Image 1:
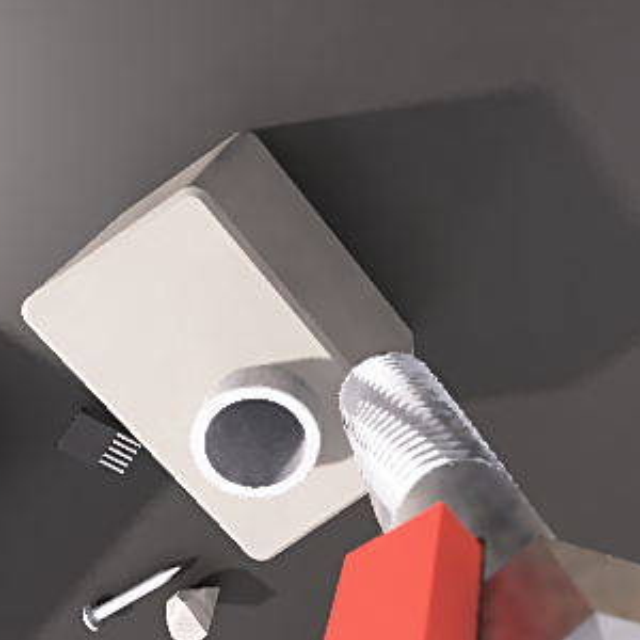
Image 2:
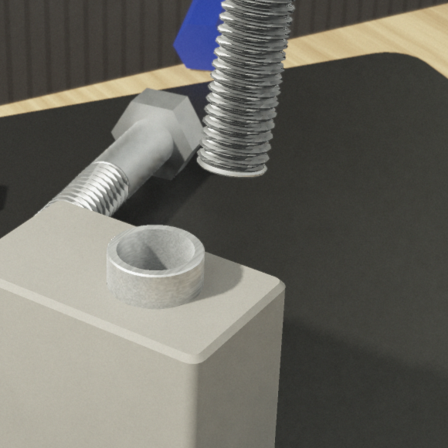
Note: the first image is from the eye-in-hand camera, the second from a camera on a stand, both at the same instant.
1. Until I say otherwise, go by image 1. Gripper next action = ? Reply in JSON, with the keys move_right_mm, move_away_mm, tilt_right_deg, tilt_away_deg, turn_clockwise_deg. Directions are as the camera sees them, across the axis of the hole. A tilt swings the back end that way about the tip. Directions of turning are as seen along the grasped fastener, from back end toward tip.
{"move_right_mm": -24.5, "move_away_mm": 20.1, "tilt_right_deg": -9, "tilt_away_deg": 9, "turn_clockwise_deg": 0}
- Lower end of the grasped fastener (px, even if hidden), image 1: [388, 398]
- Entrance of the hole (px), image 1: [255, 443]
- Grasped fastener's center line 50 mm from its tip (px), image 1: [447, 505]
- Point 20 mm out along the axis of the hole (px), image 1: [240, 495]
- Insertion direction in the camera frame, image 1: [-0.13, -0.28, 0.95]
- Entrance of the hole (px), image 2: [155, 249]
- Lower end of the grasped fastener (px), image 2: [231, 166]
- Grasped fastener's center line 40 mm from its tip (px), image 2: [254, 25]
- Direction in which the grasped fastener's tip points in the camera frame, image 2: [-0.14, 0.91, 0.38]
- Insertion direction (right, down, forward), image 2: [-0.01, 0.84, 0.54]
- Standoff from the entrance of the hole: 12.2 mm
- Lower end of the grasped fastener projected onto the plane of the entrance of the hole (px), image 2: [229, 205]
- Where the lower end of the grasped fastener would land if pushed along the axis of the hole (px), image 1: [388, 372]
